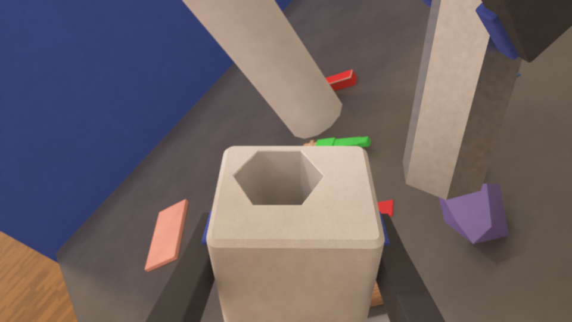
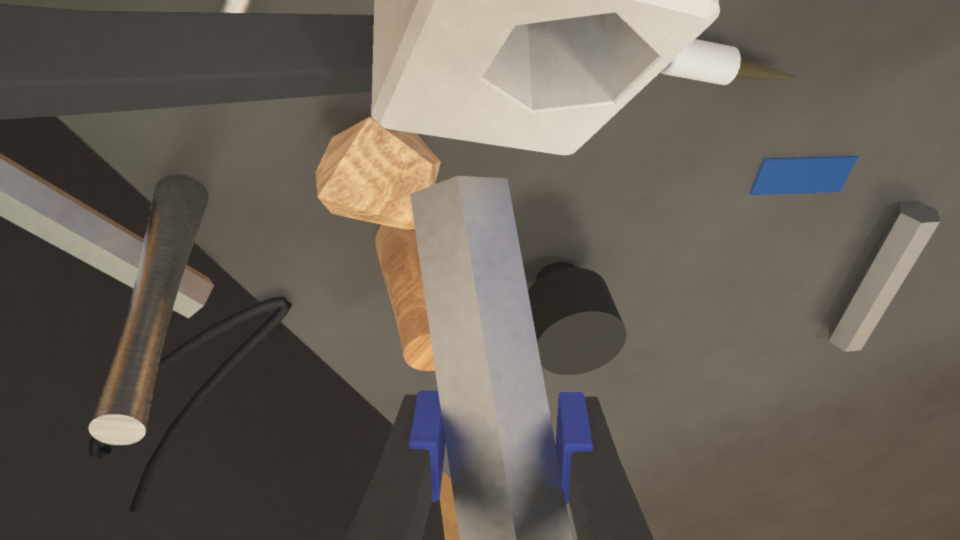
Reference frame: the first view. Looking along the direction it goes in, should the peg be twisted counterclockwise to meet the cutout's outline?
No.

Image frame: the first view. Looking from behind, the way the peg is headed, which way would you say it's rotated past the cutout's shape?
Counterclockwise.

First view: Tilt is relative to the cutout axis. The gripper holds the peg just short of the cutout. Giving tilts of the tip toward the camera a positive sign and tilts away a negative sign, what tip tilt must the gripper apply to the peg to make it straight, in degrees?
-8°

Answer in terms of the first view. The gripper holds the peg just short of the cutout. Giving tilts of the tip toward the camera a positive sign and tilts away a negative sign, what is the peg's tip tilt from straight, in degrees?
+8°

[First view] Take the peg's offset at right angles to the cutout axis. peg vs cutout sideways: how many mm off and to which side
52 mm, right

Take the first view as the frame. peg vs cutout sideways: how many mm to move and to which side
52 mm, left
